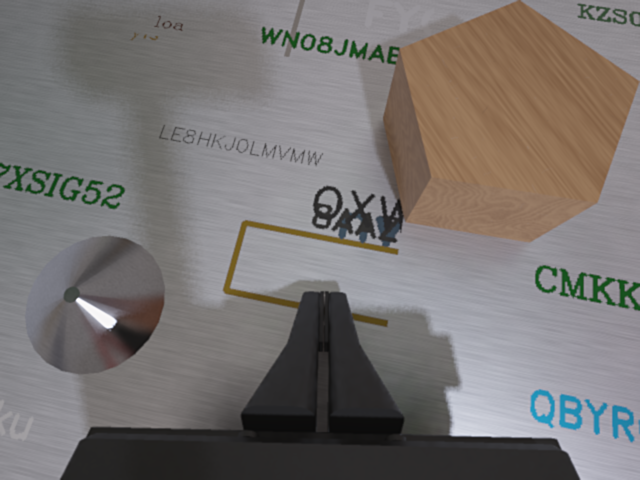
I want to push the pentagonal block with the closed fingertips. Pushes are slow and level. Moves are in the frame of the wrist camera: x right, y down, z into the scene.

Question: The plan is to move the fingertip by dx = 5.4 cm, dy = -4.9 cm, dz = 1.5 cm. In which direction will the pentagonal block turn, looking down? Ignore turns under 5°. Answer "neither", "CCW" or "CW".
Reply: neither

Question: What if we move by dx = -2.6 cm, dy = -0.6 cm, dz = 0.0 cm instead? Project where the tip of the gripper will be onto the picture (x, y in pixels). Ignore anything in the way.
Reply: [254, 280]

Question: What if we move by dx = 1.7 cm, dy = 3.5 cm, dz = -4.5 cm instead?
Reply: [392, 454]

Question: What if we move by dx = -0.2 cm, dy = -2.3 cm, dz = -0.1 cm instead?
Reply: [318, 234]
